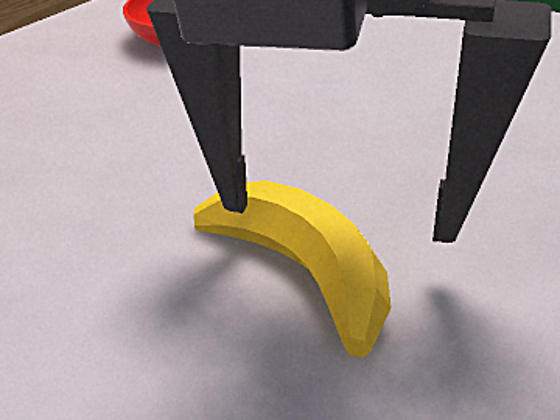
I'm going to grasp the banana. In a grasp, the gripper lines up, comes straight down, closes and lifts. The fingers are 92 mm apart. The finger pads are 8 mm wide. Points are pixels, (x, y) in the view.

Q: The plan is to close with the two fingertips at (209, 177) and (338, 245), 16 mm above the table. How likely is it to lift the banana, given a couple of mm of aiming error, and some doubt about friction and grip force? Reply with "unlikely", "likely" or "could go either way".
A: unlikely
